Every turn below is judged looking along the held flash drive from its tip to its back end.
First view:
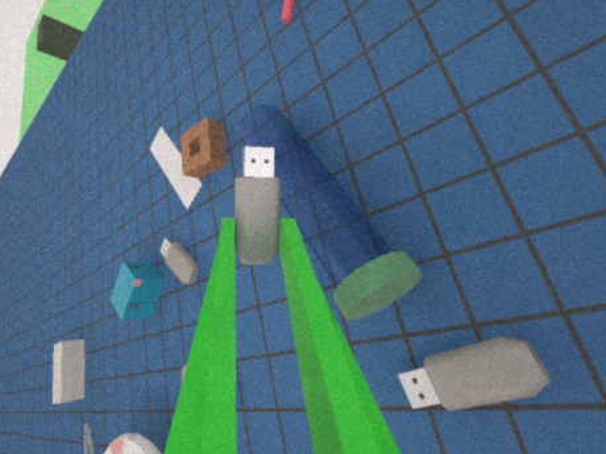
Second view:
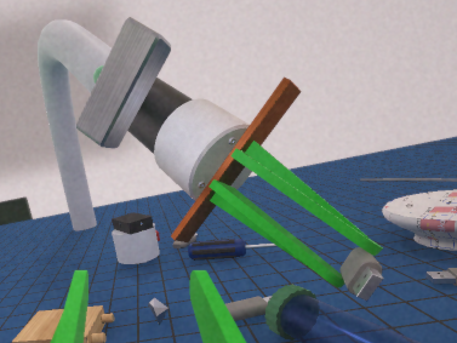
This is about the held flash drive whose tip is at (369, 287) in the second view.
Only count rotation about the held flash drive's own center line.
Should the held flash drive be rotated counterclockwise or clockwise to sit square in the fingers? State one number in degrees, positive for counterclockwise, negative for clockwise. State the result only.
-12
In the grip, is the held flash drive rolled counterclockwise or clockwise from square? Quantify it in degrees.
counterclockwise, 12°
